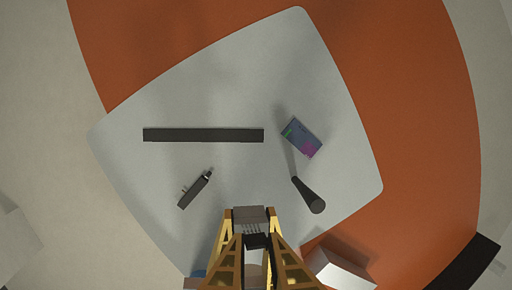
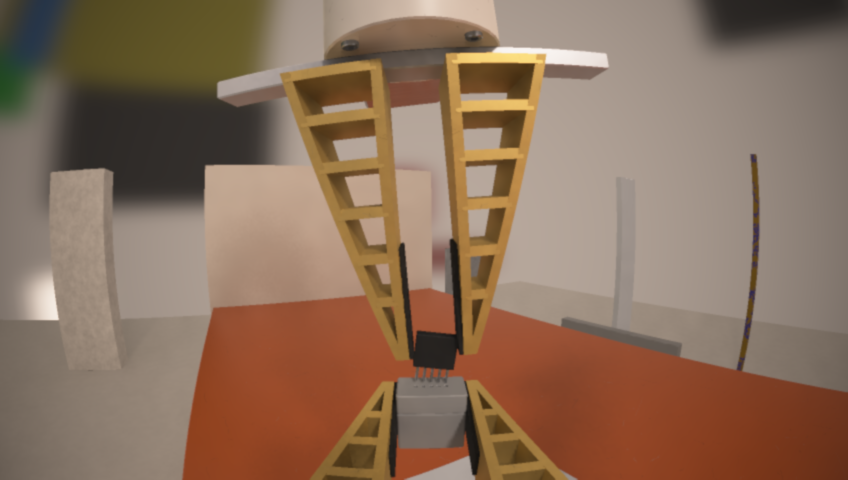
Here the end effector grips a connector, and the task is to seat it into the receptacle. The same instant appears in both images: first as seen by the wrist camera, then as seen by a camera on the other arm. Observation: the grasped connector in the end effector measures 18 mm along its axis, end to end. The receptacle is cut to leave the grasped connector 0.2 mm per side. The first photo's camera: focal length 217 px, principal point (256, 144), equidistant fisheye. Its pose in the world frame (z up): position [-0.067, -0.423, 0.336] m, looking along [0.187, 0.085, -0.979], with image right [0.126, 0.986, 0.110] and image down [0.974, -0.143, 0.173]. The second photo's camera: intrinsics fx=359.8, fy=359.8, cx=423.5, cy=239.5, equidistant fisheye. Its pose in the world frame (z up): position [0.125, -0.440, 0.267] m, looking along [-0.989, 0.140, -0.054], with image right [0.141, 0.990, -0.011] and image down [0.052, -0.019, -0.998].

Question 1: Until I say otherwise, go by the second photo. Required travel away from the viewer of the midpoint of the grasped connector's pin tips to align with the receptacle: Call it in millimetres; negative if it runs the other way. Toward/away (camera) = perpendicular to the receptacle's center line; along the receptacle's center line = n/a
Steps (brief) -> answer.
The second photo: tip at (430, 381), receptacle at (431, 386)
The first photo: tip at (251, 229), receptacle at (251, 231)
Let g be the gap along the axis, d the offset away from the second photo's camera, and s the offset to the right in the second photo
s ≈ -0.1 mm
In the second photo it looks 1.7 mm out along the axis: 0.85 g + 0.52 d = 1.7
In the first photo it looks -1.0 mm out along the axis: 0.62 g - 0.77 d + 0.13 s = -1.0
Solving: g = 0.8 mm, d = 1.9 mm
Answer: -1.9

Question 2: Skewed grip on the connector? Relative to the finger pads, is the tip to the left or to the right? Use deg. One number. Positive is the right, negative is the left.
-11

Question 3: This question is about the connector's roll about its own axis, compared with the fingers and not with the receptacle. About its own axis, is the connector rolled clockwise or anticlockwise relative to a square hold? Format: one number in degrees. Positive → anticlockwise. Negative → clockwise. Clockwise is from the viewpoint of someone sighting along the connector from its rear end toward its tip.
-1

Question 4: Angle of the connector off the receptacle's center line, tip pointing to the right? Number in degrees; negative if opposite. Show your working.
Tip at (430, 381)
10 mm back along its center line: (434, 356)
If it were straight, that would be at (431, 355)
The difference has a component of 3.6 px to the right
At about 3.01 px/mm, that's 3.6 / 3.01 = 1.2 mm
Its rear end leans asin(1.2 / 10) = 7° that way, so its tip points to the left
Answer: -7

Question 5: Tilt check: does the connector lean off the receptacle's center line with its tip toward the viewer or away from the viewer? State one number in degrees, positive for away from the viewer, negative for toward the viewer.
0
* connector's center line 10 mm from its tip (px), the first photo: (255, 239)
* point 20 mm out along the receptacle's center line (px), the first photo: (255, 251)
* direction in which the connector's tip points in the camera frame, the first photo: [-0.24, -0.27, 0.93]
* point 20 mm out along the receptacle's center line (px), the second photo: (431, 332)
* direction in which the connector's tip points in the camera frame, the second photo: [-0.12, 0.98, 0.15]
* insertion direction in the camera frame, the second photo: [0.00, 0.99, 0.14]
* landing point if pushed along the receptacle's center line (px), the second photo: (430, 383)
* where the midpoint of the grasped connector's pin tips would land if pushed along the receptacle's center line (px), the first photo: (251, 228)
